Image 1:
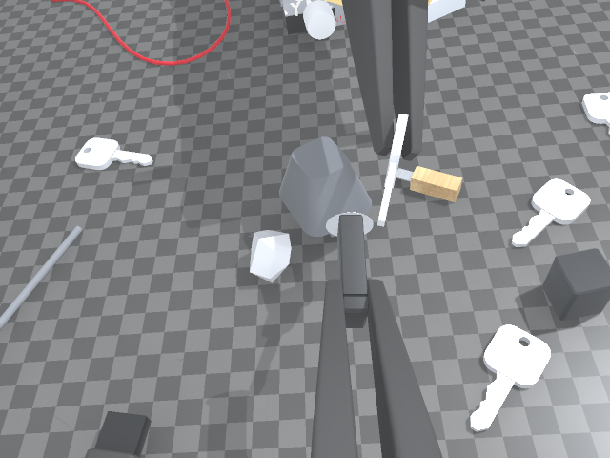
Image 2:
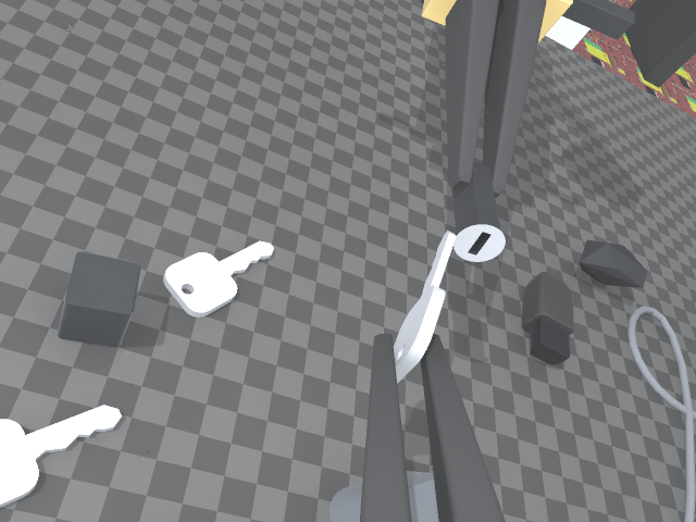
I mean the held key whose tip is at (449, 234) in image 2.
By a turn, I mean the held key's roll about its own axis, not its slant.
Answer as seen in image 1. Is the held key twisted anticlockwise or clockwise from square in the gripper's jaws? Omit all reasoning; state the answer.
anticlockwise
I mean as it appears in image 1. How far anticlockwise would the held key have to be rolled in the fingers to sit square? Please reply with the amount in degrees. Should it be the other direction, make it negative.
-19
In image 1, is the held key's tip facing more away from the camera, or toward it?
toward
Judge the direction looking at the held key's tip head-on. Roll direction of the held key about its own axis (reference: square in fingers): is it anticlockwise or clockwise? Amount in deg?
19 degrees anticlockwise
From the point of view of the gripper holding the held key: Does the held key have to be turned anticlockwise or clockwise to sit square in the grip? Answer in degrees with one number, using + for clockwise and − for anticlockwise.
-19
